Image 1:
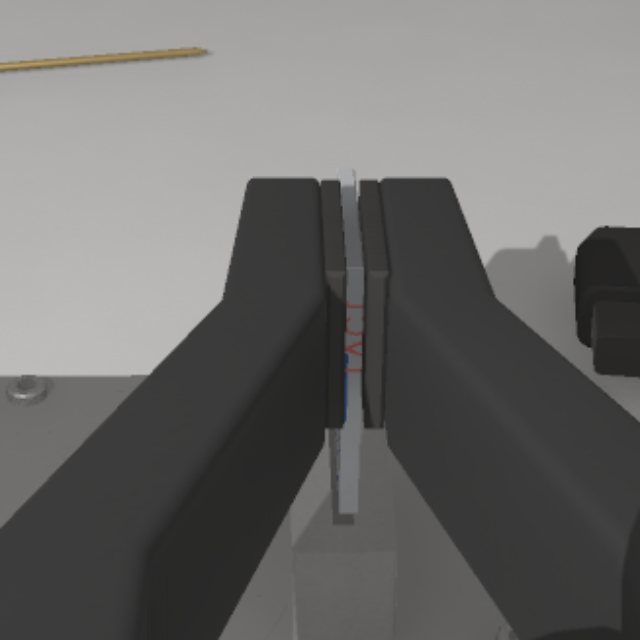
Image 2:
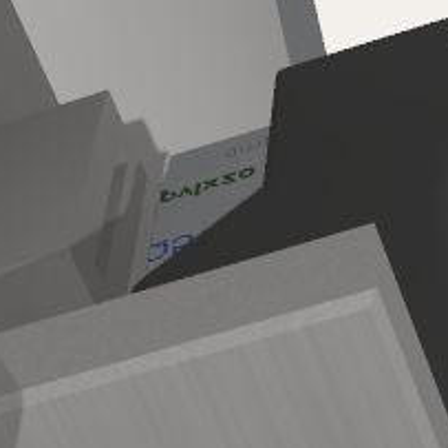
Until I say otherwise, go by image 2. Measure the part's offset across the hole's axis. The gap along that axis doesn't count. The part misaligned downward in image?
Yes
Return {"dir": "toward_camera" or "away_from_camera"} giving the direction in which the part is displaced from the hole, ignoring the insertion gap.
{"dir": "toward_camera"}
